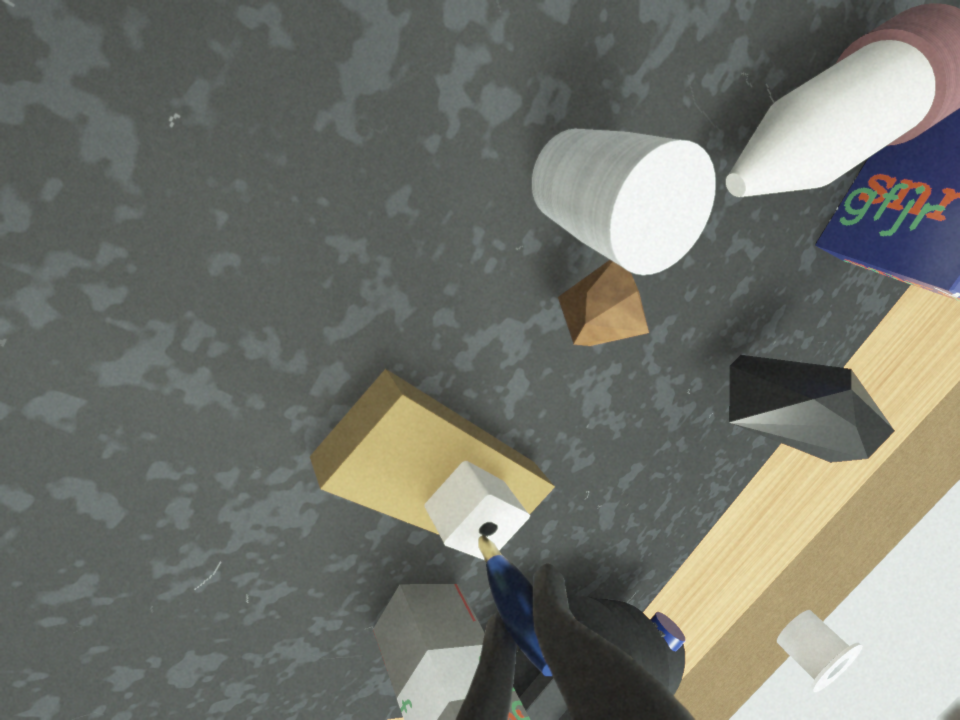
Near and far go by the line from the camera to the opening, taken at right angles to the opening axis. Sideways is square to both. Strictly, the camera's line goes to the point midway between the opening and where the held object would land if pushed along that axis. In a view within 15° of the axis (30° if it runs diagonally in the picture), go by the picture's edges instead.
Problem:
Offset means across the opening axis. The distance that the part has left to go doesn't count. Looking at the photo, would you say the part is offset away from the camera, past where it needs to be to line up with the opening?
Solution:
Yes
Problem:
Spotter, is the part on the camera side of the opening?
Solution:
No
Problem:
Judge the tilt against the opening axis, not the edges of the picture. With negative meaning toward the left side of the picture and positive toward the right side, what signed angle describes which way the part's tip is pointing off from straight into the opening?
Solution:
+2°
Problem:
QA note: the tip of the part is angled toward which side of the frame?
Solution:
Right
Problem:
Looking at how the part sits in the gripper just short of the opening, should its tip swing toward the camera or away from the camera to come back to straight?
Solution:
Its tip should swing 3° toward the camera.
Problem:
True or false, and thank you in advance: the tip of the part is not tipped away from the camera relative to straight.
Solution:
False
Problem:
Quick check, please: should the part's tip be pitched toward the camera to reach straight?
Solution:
Yes
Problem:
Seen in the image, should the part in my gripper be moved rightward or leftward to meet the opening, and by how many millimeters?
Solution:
Rightward, 2.2 mm
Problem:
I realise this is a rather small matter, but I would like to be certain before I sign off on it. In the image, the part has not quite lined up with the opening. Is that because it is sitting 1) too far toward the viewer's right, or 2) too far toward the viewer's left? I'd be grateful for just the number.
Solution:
2
